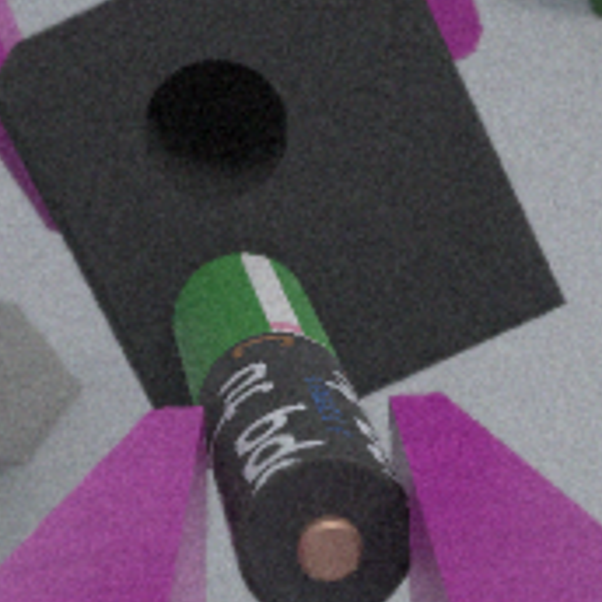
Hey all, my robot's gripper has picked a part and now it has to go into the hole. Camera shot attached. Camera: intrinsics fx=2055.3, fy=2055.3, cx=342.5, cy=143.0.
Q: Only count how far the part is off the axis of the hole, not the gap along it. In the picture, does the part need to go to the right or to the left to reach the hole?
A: It needs to go to the left.

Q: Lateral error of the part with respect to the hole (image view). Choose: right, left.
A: Right

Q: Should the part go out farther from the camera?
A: No

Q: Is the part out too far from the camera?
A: Yes

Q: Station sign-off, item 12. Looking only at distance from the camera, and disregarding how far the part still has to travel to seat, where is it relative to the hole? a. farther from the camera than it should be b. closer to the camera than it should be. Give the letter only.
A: a

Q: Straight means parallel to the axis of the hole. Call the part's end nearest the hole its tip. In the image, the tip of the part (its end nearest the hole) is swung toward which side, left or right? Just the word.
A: left
